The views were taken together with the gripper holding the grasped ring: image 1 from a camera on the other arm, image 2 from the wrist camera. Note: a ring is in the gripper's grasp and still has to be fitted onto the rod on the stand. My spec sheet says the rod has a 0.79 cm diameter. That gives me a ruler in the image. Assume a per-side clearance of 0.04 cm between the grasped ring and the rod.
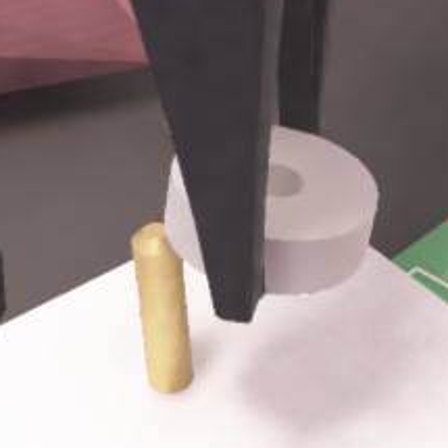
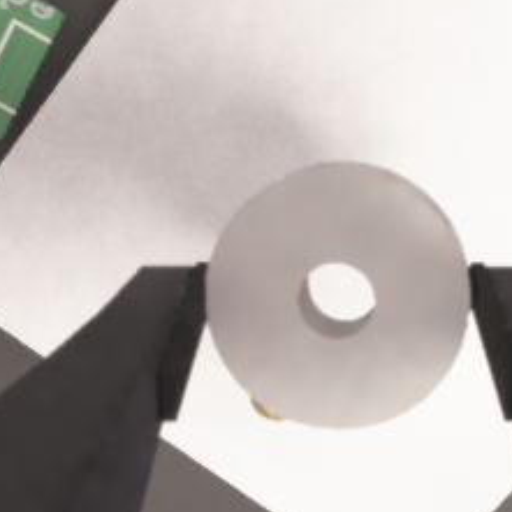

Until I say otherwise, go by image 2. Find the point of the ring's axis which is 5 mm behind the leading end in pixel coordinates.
(340, 293)

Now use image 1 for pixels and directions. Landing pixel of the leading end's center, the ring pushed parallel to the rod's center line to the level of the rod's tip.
(268, 283)

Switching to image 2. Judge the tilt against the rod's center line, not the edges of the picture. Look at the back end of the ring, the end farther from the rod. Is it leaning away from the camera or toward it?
Toward it

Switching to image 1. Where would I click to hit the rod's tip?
(155, 230)

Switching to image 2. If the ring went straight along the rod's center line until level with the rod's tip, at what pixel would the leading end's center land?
(344, 258)

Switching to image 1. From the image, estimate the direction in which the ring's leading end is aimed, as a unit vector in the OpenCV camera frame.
[-0.18, 0.81, 0.56]

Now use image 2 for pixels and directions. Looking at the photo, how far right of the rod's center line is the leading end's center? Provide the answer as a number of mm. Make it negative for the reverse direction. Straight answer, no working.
8

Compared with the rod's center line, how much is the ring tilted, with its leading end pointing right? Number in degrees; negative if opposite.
6.7

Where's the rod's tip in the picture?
(277, 402)

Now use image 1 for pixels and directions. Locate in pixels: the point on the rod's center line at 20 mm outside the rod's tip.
(144, 127)

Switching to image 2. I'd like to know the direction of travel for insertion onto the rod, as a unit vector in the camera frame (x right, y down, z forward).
[0.00, -0.33, 0.95]

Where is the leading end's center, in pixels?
(344, 285)

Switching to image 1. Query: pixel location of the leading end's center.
(265, 234)

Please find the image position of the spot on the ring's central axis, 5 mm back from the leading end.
(270, 207)

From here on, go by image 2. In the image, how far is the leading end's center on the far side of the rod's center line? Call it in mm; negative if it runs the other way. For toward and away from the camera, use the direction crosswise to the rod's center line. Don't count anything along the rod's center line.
-21

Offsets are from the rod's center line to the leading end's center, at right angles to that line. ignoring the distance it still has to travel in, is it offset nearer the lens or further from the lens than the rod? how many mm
nearer the lens, 21 mm

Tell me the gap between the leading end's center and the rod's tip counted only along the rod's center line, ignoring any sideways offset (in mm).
10 mm

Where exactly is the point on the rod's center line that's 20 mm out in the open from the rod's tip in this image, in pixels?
(268, 478)

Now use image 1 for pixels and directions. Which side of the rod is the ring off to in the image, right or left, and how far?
Right, 17 mm

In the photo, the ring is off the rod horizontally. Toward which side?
The right side
